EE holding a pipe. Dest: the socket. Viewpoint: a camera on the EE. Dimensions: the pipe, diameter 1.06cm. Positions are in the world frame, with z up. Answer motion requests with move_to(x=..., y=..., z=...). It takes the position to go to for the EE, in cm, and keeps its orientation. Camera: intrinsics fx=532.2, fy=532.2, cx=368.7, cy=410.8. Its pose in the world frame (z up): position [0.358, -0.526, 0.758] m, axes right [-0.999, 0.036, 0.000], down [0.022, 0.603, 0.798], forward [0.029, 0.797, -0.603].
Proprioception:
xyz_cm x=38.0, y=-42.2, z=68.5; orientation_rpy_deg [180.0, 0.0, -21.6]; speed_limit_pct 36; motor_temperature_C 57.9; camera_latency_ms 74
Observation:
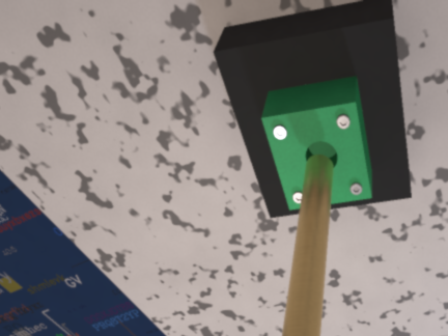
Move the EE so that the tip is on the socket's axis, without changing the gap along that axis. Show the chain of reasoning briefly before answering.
Now at x=38.0, y=-42.2, z=68.5
Move by x=0.0, y=-0.1, z=0.0
x: 38.0 + 0.0 = 38.0
y: -42.2 - 0.1 = -42.3
z: 68.5 + 0.0 = 68.5
Answer: move_to(x=38.0, y=-42.3, z=68.5)
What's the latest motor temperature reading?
57.9 C
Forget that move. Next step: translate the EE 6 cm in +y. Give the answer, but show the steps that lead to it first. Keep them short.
Now at x=38.0, y=-42.2, z=68.5
Move by x=0.0, y=6.0, z=0.0
x: 38.0 + 0.0 = 38.0
y: -42.2 + 6.0 = -36.2
z: 68.5 + 0.0 = 68.5
Answer: move_to(x=38.0, y=-36.2, z=68.5)
